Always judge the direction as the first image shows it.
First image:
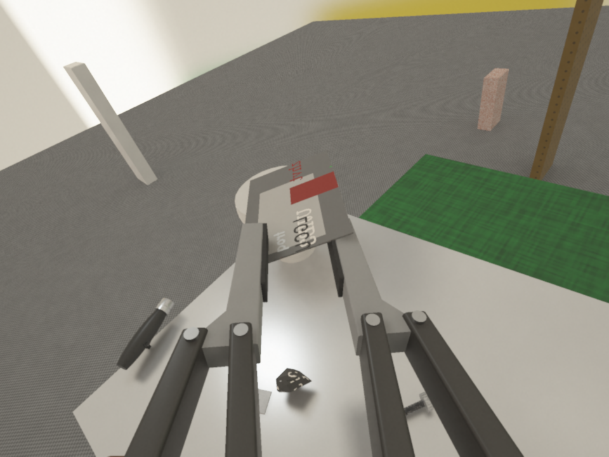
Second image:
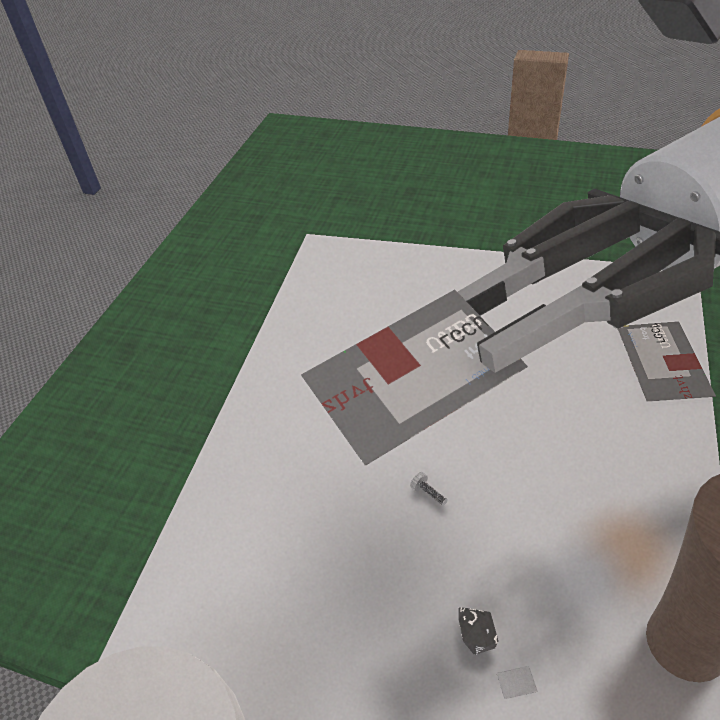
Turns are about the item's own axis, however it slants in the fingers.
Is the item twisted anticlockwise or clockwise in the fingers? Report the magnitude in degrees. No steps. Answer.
Anticlockwise, 21 degrees
